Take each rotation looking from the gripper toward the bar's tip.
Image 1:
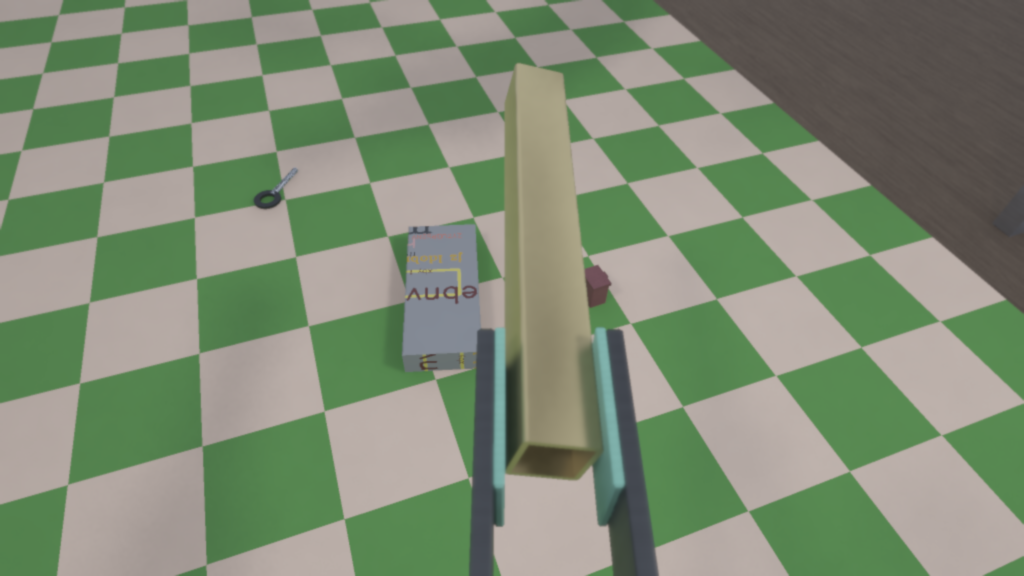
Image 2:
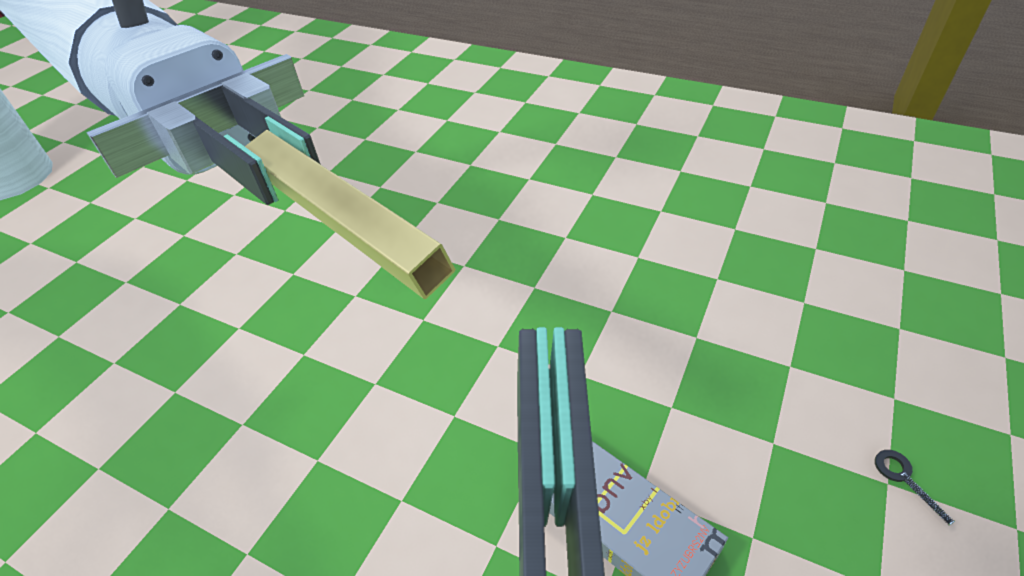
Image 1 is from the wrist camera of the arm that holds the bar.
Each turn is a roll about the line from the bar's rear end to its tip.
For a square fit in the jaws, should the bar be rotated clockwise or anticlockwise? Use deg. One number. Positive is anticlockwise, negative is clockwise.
13

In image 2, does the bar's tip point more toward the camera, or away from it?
toward
